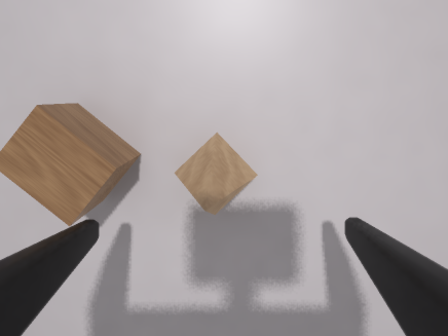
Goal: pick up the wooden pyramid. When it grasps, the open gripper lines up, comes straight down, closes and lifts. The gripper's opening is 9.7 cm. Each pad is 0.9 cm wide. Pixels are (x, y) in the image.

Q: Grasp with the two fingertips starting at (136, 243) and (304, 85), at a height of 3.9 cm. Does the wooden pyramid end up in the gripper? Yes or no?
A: Yes
